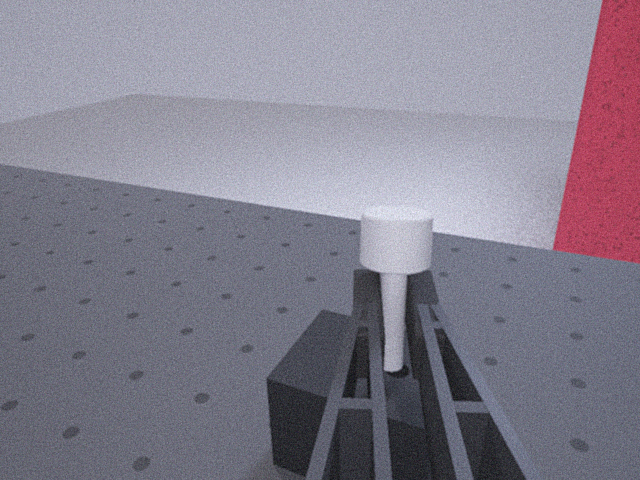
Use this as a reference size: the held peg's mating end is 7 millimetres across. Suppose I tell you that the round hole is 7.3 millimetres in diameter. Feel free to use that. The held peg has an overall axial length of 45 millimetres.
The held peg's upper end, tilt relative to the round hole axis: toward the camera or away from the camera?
away
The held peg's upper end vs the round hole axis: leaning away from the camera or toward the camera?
away
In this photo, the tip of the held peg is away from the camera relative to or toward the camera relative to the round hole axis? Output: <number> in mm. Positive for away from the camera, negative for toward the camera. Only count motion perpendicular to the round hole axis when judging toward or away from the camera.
-3
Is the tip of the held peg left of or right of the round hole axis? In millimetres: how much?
left, 2 mm
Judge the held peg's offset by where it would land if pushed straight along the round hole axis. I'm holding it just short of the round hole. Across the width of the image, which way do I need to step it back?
To the right.
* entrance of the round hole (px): (397, 369)
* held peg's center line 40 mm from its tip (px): (396, 231)
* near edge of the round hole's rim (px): (397, 378)
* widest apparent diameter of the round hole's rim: 25 px
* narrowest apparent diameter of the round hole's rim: 16 px
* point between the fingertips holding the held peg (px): (391, 289)
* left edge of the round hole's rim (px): (385, 368)
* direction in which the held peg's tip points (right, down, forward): [0.00, 0.97, 0.26]
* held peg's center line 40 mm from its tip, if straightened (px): (396, 240)
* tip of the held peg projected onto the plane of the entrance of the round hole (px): (389, 376)
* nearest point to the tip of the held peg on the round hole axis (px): (398, 358)
